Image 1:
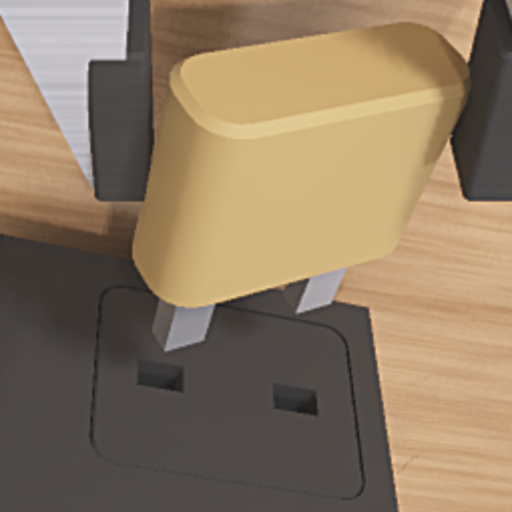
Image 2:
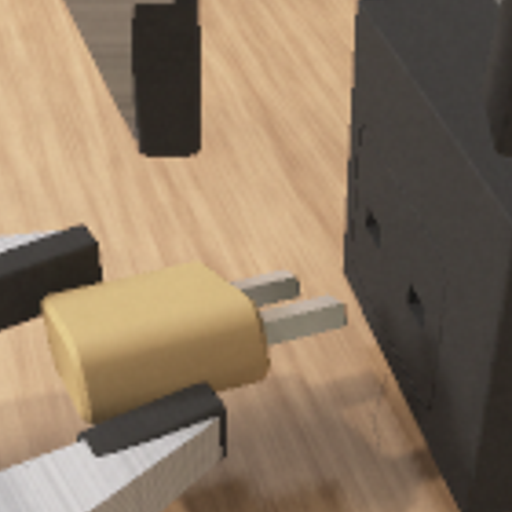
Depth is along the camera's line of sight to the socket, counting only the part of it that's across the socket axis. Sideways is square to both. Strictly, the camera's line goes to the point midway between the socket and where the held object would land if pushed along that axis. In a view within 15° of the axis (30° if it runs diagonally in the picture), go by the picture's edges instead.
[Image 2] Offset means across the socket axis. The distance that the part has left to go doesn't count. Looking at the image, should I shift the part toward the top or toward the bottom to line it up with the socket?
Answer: Shift it toward the top of the image.
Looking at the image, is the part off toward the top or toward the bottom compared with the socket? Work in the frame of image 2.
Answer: It's off toward the bottom of the image.
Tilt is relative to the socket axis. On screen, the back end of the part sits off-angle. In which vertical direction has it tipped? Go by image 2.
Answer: Down
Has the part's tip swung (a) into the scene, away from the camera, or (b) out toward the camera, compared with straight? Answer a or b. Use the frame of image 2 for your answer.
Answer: a
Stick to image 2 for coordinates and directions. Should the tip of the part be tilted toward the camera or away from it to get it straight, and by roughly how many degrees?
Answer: Toward the camera, 4.4°
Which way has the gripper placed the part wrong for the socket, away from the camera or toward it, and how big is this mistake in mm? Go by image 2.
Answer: Toward the camera, 1.1 mm.
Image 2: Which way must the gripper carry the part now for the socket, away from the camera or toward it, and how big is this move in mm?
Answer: Away from the camera, 1.1 mm.
